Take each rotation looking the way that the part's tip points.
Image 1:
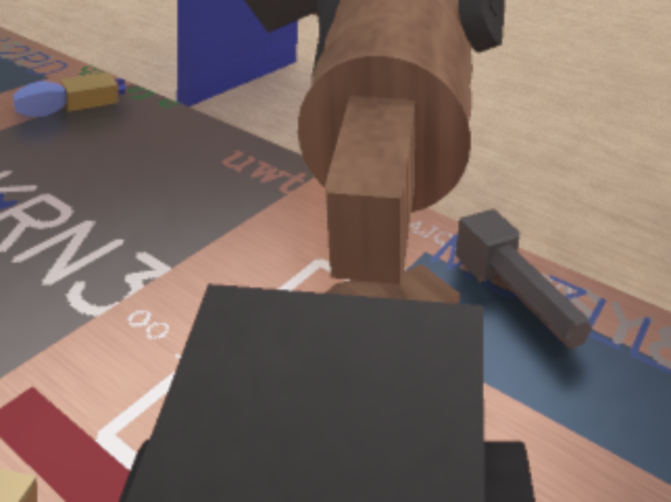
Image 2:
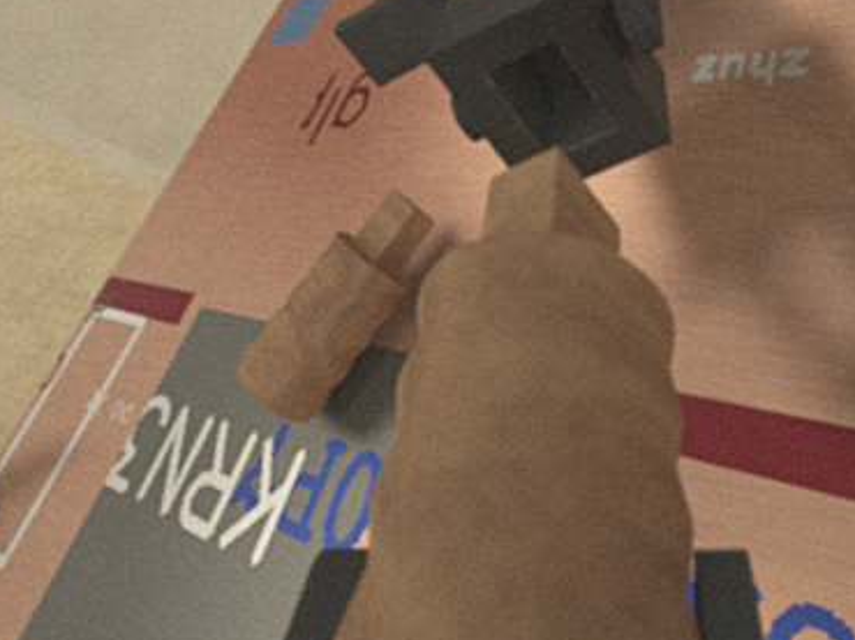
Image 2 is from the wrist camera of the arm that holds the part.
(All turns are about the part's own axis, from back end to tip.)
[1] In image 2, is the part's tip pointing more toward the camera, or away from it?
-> away

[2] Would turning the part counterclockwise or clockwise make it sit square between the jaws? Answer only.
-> clockwise

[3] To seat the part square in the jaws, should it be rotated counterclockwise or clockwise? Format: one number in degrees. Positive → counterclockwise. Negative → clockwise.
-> -29

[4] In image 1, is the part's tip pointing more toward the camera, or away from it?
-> toward
